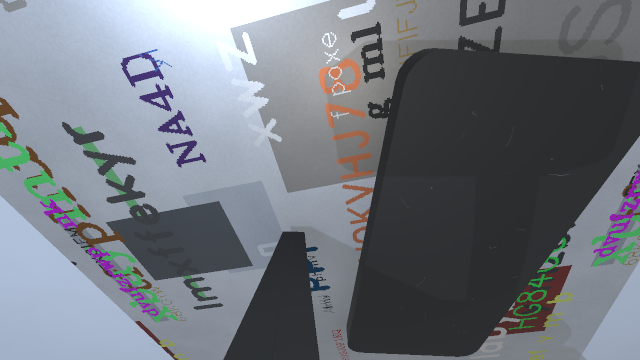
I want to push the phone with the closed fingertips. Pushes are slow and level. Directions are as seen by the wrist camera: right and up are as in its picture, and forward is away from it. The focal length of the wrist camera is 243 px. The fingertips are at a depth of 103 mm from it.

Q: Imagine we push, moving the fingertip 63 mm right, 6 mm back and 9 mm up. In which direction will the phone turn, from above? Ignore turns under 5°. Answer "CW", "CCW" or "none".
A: CW

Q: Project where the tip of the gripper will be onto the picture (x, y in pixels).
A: (451, 224)

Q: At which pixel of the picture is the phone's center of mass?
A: (449, 253)
